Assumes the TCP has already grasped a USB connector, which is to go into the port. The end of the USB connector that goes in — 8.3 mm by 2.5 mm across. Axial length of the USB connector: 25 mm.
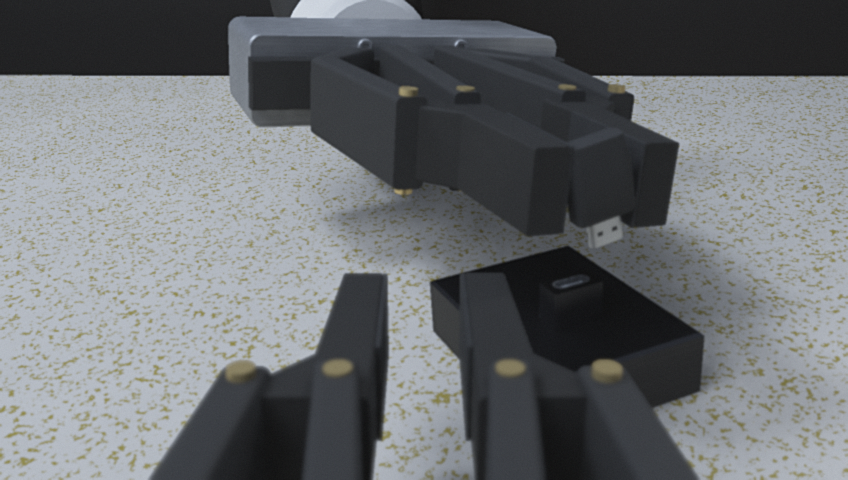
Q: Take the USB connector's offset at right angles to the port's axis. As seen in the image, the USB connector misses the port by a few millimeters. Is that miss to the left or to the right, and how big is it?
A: To the right, 7.9 mm
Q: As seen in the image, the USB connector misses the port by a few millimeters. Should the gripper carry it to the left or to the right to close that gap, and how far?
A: To the left, 7.9 mm
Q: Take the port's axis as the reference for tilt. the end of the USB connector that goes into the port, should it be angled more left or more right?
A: left
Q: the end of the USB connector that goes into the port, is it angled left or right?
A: right
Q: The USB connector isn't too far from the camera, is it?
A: No, it isn't.
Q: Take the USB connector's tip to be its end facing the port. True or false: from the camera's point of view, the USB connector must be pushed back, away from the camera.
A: True
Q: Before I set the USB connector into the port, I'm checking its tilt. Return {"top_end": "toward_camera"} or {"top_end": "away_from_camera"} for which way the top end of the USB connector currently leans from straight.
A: {"top_end": "toward_camera"}
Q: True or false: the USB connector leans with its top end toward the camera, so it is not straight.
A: True
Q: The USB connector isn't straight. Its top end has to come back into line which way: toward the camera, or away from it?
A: away
